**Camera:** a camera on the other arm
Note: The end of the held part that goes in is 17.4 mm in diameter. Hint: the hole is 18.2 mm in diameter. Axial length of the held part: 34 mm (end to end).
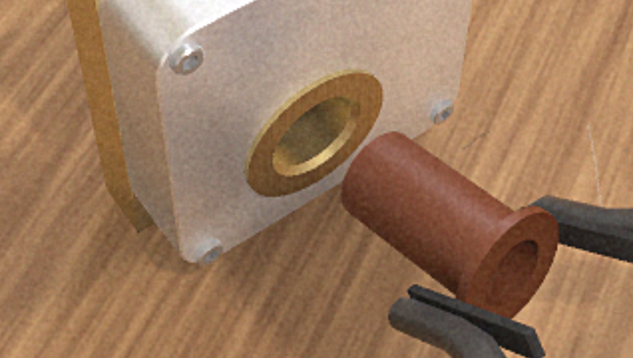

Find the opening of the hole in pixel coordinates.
(317, 136)

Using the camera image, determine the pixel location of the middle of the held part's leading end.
(376, 173)

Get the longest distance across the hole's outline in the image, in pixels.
93

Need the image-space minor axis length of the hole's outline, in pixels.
44

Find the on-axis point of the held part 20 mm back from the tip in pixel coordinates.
(454, 231)

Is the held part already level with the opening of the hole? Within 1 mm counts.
No

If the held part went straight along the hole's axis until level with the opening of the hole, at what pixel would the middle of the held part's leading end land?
(316, 105)

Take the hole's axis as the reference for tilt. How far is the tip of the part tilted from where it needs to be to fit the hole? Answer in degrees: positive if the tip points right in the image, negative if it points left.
-10.0°

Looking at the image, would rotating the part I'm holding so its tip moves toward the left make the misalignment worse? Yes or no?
Yes

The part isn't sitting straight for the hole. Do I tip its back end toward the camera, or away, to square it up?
Away

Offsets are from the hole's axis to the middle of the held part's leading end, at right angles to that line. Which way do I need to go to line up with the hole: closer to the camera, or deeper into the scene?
Deeper into the scene.

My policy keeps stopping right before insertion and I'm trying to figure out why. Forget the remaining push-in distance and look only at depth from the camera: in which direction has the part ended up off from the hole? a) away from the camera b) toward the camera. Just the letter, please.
b
